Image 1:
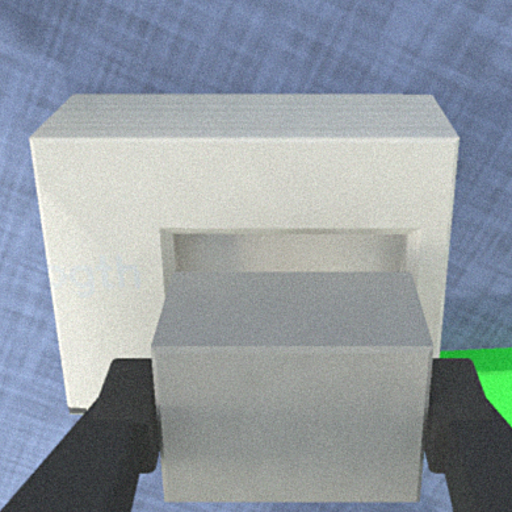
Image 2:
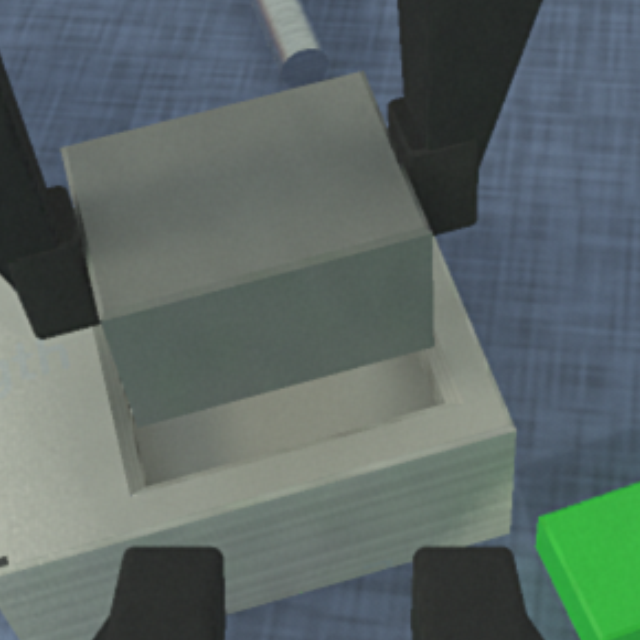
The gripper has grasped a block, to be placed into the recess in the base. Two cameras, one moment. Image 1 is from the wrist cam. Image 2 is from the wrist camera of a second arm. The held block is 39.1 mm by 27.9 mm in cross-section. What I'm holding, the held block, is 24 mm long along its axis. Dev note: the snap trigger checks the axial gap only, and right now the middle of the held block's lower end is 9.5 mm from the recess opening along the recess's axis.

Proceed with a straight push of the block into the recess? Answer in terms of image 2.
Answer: Yes. It's lined up and straight, so slide it straight in.
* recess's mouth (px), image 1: (290, 314)
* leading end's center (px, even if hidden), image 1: (292, 342)
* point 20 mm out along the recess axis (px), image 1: (289, 376)
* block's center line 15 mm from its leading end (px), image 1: (292, 393)
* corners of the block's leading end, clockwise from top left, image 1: (178, 273), (406, 273), (397, 405), (187, 405)
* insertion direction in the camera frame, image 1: [0.00, -0.42, 0.91]
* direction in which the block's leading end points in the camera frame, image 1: [0.00, -0.43, 0.90]
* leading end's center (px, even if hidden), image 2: (261, 306)
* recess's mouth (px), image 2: (267, 347)
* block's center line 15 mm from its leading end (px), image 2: (248, 234)
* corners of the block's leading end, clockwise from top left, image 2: (105, 268), (369, 198), (427, 347), (143, 424)
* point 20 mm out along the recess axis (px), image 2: (249, 257)
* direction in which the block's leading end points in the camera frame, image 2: [0.08, 0.56, 0.82]
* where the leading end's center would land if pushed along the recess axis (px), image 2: (269, 347)
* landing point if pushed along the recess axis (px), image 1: (292, 314)
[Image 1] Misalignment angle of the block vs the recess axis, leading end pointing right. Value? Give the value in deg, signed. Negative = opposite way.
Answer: 0
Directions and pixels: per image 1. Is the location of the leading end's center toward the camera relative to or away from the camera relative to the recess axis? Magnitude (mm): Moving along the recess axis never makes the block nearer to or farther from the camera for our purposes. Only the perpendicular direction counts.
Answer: away, 0.1 mm
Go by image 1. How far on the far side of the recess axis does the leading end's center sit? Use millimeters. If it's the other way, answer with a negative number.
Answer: 0.1
